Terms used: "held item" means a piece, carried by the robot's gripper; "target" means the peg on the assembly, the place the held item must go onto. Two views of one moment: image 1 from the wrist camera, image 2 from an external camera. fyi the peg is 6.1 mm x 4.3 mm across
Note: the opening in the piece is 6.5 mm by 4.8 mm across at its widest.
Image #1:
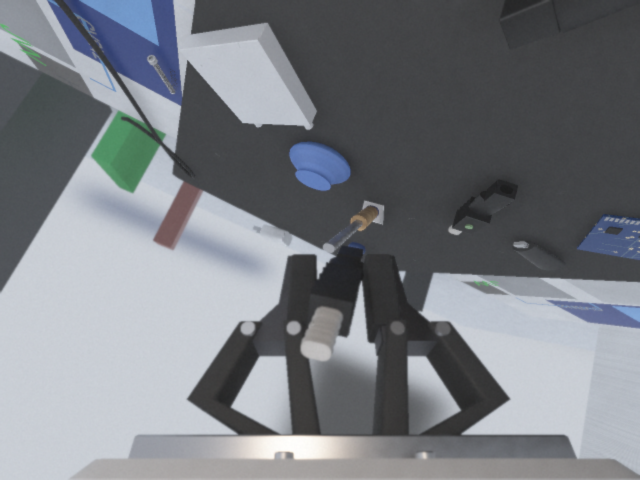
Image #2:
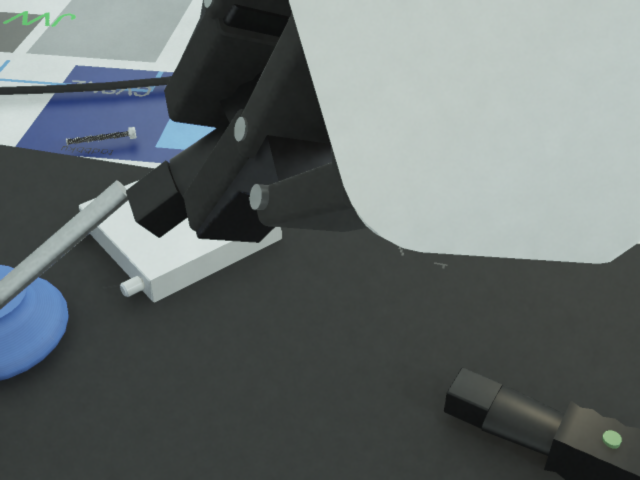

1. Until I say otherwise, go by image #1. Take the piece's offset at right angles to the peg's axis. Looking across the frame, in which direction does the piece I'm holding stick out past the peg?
To the right.
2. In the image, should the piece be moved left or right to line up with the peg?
Left
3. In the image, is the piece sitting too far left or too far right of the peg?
Right
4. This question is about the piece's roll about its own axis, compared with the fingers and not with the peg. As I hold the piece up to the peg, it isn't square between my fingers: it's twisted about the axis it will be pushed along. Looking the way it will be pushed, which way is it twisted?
Clockwise
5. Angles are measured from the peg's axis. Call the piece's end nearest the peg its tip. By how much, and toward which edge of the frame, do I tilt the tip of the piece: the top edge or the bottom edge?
3° toward the bottom edge
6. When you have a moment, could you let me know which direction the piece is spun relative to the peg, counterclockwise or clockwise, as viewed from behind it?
Counterclockwise
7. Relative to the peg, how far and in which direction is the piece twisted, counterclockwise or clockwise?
It's twisted 5° counterclockwise.
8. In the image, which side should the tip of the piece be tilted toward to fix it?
Right
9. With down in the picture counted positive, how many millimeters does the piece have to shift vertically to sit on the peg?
-2 mm
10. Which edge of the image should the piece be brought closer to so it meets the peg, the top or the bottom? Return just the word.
top
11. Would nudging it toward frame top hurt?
No
